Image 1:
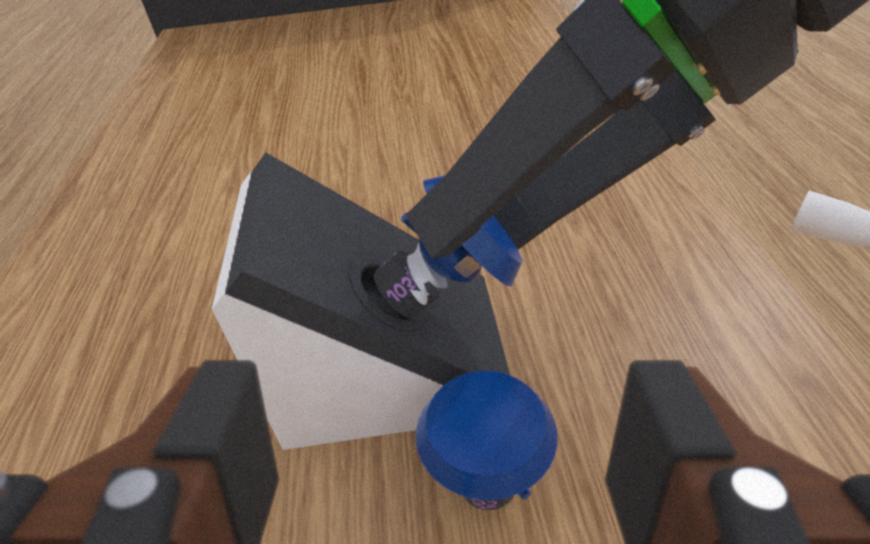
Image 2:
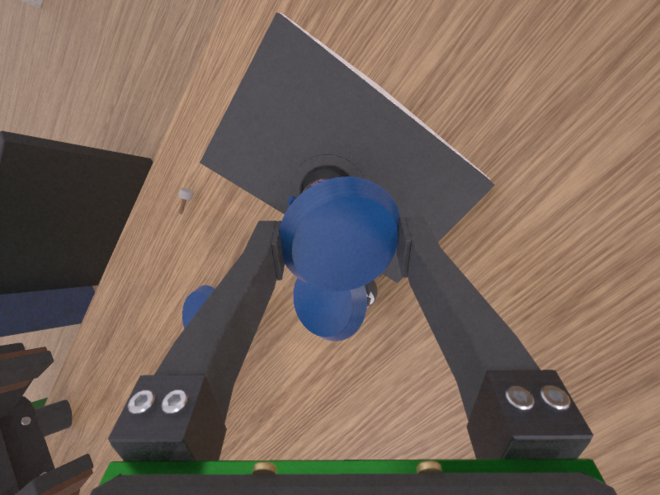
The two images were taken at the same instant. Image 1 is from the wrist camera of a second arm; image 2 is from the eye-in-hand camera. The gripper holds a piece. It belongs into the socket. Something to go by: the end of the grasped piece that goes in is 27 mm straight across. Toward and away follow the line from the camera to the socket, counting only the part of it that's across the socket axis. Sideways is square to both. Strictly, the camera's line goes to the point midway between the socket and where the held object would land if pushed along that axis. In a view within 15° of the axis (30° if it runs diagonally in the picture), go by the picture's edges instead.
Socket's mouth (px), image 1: (389, 291)
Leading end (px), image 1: (394, 294)
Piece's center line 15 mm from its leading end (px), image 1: (419, 273)
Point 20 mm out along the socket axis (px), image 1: (417, 263)
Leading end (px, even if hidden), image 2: (323, 200)
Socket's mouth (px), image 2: (327, 192)
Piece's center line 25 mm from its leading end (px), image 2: (332, 219)
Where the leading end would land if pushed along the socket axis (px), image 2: (323, 198)
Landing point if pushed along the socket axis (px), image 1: (390, 298)
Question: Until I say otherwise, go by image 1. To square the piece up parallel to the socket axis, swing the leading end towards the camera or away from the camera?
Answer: Away
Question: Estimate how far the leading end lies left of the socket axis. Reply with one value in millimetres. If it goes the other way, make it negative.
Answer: -3
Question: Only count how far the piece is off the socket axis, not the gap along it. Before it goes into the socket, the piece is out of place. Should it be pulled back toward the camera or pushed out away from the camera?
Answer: Pushed out
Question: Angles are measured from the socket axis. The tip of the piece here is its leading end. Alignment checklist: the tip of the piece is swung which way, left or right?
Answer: left
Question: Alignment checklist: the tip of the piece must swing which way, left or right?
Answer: right
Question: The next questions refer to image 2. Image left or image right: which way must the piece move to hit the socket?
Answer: Image right
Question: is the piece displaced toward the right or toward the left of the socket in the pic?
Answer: toward the left
